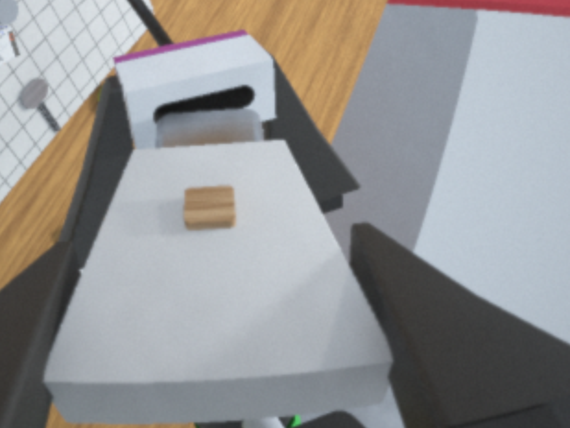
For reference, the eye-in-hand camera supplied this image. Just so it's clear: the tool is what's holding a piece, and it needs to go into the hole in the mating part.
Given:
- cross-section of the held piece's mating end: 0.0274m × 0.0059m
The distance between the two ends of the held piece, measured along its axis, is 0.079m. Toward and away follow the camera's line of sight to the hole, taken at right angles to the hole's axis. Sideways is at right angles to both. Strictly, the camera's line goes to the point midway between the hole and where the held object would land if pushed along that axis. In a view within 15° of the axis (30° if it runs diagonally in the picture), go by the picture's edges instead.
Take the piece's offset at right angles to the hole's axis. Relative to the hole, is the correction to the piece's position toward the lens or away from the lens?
Toward the lens

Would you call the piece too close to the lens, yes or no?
No

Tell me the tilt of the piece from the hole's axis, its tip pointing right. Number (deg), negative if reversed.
17.3

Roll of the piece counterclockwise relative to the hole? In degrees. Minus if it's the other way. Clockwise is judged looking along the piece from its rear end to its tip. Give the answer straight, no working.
-0.5

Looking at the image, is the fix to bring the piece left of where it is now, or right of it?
The fix is to bring it right.

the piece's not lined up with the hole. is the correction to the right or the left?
to the right

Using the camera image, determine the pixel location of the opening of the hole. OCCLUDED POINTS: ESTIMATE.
[204, 106]

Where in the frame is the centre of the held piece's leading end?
[208, 119]

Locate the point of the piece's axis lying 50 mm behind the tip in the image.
[214, 271]

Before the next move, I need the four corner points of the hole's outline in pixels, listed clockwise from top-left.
[151, 106], [253, 82], [255, 105], [155, 129]

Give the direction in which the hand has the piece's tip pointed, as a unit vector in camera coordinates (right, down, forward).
[-0.07, -0.56, 0.83]

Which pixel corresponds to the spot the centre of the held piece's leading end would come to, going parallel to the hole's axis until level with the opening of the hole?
[204, 112]
